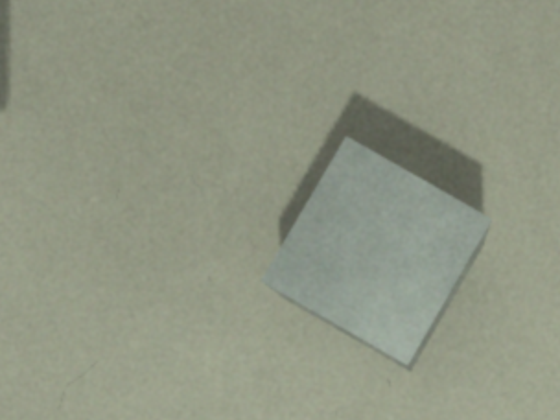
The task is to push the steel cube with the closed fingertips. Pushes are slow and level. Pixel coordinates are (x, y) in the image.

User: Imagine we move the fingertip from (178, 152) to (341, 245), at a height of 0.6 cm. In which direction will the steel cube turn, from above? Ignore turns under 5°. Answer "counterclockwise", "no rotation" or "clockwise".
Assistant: no rotation
